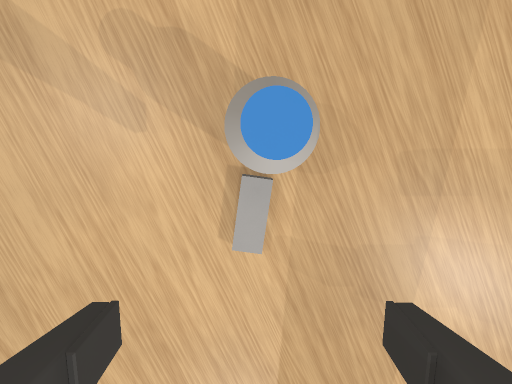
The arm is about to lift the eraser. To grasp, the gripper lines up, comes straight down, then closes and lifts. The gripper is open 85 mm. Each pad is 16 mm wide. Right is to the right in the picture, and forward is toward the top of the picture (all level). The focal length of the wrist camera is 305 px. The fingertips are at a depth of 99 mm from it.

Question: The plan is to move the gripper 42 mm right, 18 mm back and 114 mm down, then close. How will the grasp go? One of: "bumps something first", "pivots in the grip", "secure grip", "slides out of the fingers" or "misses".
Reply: bumps something first

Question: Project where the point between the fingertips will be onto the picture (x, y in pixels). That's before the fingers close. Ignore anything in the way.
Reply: (313, 249)
